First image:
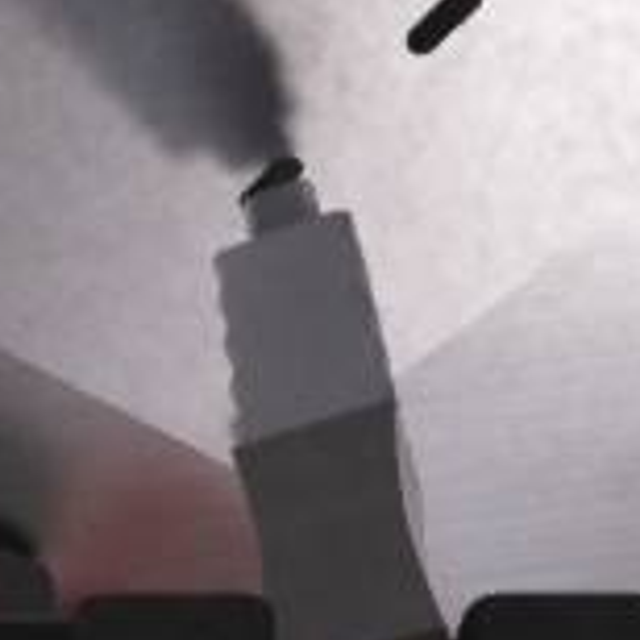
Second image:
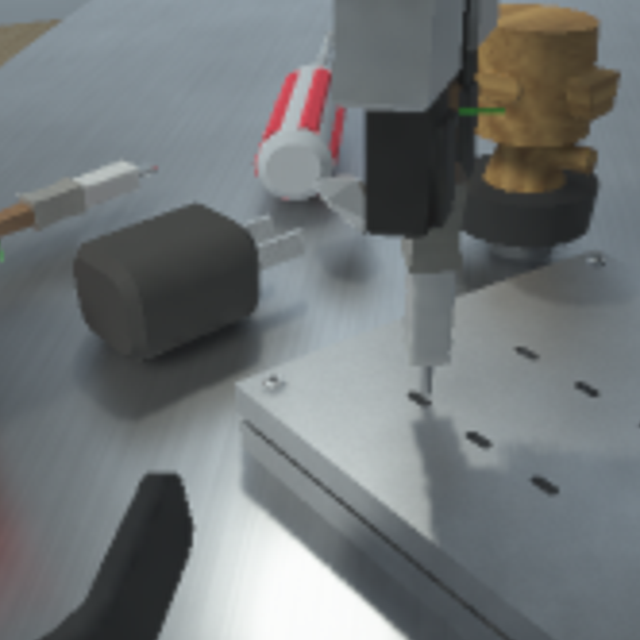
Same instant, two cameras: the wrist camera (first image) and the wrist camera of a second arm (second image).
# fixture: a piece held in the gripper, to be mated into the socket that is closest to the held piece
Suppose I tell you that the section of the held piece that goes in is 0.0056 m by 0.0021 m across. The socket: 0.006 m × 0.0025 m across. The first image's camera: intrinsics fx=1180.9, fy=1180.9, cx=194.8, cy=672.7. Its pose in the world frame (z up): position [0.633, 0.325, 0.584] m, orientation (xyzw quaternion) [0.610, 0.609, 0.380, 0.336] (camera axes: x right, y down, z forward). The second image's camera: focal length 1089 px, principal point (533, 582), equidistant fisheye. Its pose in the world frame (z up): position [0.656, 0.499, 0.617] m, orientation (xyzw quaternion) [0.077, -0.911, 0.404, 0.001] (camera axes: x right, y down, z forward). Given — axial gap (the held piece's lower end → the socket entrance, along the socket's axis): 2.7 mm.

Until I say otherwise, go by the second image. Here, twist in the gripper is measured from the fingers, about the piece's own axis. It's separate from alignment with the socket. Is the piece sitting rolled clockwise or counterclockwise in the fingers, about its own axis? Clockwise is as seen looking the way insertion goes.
Counterclockwise
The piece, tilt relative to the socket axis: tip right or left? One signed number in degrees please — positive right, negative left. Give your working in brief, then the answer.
Tip at (424, 388)
30 mm back along its center line: (432, 238)
If it were straight, that would be at (426, 235)
The difference has a component of 6.3 px right
At about 6.09 px/mm, that's 6.3 / 6.09 = 1.0 mm
Its back end leans asin(1.0 / 30) = 2° that way, so its tip points left
=> -2
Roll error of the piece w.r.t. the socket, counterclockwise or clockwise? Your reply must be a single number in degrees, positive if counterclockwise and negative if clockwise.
-30
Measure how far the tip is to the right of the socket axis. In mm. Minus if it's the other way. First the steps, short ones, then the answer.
Tip at (424, 388), socket at (418, 399)
Gap along the axis ≈ 2.7 mm
Pushed straight in, it lands at (424, 400)
Its miss has a component of 5.7 px right
Scale that way ≈ 5.52 px/mm
Offset = 5.7 / 5.52 = 1.0 mm
=> 1.0
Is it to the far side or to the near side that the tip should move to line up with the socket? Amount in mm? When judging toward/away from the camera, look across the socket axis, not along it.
Far side, 0.5 mm
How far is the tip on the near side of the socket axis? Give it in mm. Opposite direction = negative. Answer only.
0.5
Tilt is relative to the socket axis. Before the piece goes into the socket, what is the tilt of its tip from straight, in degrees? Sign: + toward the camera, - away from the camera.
-2°
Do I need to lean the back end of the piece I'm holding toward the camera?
No.
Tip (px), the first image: (278, 197)
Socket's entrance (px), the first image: (270, 185)
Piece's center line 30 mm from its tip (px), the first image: (338, 518)
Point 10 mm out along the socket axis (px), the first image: (282, 280)
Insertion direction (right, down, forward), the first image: [-0.06, -0.87, 0.48]
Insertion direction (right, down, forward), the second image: [-0.06, 0.74, 0.67]
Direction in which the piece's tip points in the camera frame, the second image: [-0.10, 0.71, 0.69]
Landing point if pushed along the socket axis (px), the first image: (275, 173)
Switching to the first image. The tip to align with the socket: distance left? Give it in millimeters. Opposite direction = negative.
0.5
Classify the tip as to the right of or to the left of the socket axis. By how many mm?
Right, 0.5 mm
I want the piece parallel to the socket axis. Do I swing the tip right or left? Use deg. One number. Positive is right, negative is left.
2
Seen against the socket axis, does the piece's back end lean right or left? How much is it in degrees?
Right, 2 degrees
